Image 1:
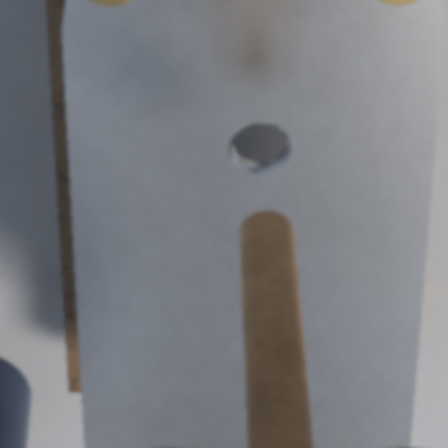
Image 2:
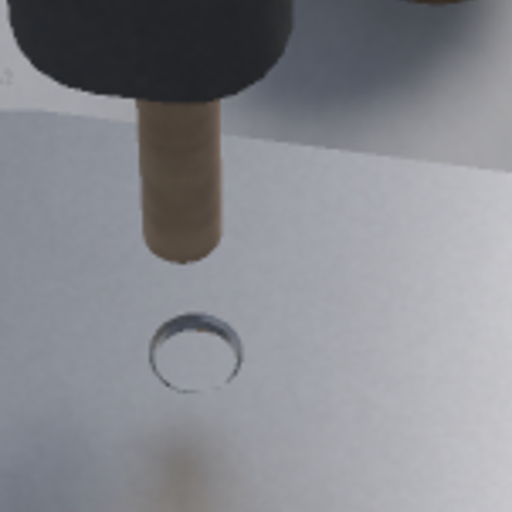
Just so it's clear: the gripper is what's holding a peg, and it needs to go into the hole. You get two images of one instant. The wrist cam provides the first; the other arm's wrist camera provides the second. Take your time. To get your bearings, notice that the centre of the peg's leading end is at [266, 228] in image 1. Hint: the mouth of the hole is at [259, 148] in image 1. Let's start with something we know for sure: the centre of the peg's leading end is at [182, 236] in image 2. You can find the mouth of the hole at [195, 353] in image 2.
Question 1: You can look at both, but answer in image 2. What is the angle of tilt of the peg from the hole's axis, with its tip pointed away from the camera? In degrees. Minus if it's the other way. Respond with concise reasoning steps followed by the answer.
If it were straight, the peg would be seen about 33° from end-on
It's seen about 34° from end-on
Its tail end leans 34 - 33 = 1° farther from the camera, so its tip points closer to the camera
Answer: -1
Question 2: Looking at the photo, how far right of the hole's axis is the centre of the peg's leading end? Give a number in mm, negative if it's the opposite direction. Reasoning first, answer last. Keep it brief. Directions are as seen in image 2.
Tip at [182, 236], hole at [195, 353]
Gap along the axis ≈ 15.5 mm
Pushed straight in, it lands at [182, 350]
Its miss has a component of 13.3 px left
Scale that way ≈ 13.31 px/mm
Offset = 13.3 / 13.31 = 1.0 mm
Answer: -1.0
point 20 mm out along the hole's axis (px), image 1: [266, 264]
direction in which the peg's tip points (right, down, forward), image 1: [0.00, -0.45, 0.89]
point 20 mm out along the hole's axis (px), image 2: [196, 203]
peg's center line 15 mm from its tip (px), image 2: [178, 113]
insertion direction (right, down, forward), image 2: [0.03, 0.43, 0.90]
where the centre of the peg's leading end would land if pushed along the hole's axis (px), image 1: [260, 140]
